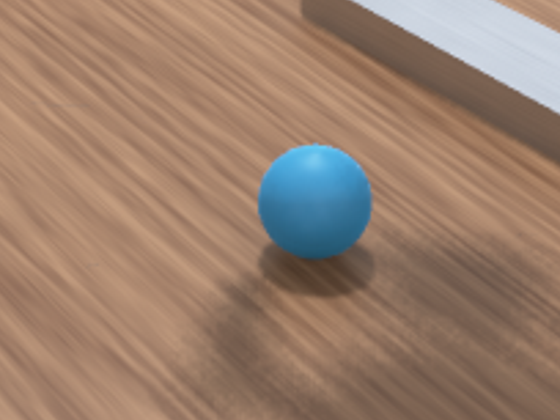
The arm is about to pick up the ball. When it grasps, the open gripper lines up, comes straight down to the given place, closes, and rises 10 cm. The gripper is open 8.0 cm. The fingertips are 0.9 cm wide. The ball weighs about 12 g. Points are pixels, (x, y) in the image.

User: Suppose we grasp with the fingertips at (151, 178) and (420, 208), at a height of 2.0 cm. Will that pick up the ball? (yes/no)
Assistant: yes
